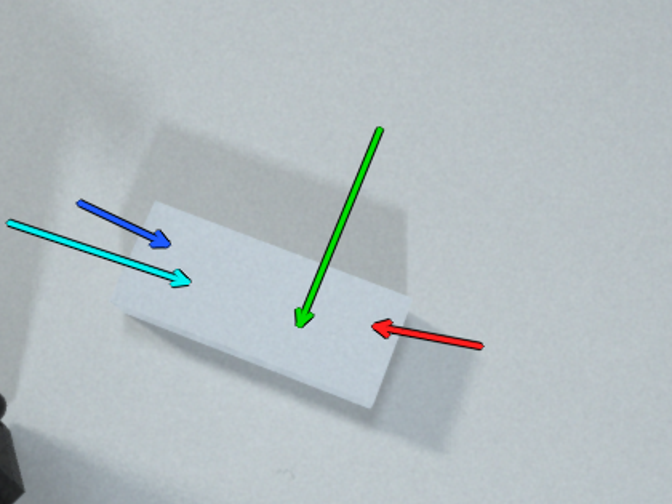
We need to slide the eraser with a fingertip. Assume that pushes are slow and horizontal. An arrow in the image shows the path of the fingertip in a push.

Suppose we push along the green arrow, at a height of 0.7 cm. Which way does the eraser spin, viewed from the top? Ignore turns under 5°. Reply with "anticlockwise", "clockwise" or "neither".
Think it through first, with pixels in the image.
The push goes from [379, 129] to [299, 324].
In the image, it goes mostly down.
The center of mass is at [263, 305].
The push's line passes right of the center of mass.
Pushing down, right of the center of mass, turns it clockwise.
Answer: clockwise
